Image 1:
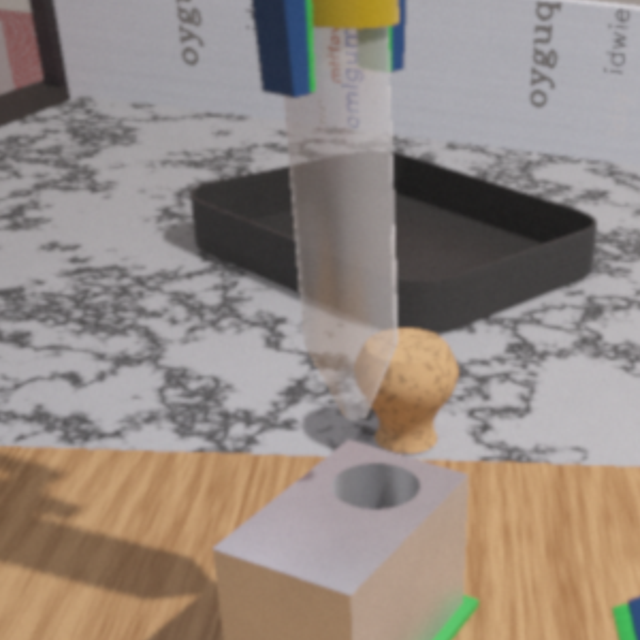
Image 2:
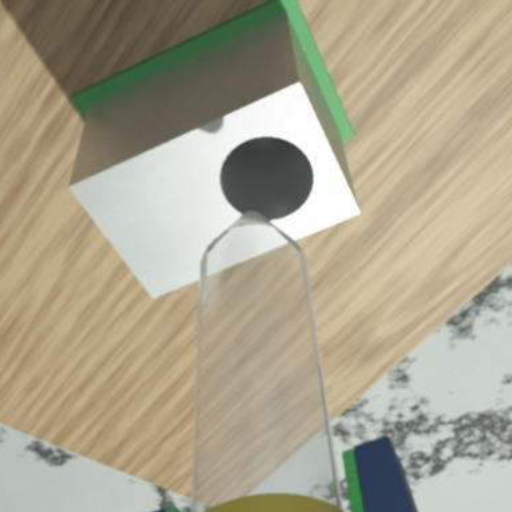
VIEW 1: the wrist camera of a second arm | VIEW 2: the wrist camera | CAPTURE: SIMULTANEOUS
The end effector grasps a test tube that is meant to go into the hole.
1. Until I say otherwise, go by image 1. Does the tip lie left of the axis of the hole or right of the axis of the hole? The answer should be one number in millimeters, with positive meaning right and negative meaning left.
-5.9

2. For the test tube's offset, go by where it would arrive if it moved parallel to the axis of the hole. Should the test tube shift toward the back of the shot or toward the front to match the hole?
Toward the back

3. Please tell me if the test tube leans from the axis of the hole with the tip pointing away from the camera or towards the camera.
towards

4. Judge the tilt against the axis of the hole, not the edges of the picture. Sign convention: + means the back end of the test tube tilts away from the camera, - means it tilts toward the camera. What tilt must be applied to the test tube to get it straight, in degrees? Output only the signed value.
-2
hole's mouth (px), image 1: [376, 485]
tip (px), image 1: [355, 415]
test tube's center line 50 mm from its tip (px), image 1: [346, 253]
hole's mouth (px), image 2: [267, 180]
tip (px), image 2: [251, 221]
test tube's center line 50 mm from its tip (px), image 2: [257, 337]
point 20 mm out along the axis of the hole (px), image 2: [271, 216]
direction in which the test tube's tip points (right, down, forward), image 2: [-0.11, -0.66, 0.74]
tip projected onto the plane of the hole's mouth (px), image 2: [248, 173]
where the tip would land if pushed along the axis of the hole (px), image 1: [357, 487]
